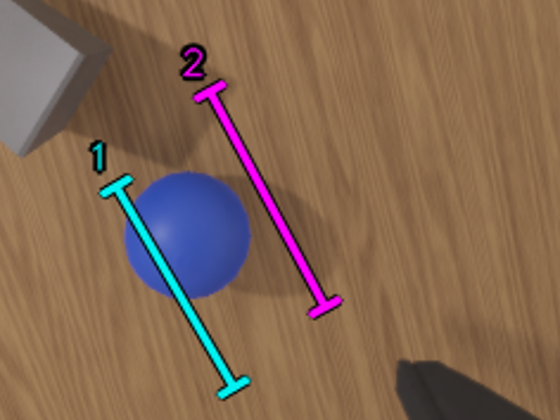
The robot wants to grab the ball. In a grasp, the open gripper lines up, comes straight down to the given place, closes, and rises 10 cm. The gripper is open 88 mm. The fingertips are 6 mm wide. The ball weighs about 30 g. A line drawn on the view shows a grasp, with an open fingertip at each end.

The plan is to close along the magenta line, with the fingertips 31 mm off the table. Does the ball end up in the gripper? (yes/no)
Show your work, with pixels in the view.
Open fingertips: [209, 91] and [325, 307]
Way in: clear.
Between the pads: nothing. They close 8 mm to the side of it.
Answer: no
